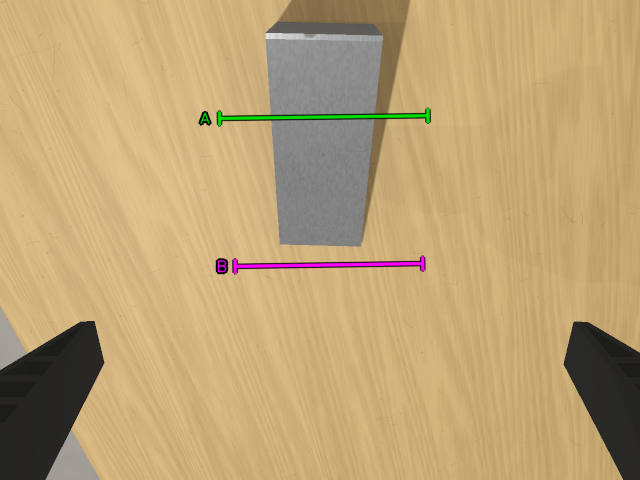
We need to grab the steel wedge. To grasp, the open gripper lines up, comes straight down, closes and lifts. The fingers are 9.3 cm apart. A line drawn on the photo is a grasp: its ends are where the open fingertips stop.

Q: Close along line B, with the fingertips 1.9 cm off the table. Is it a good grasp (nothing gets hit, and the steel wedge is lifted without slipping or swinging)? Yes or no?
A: No
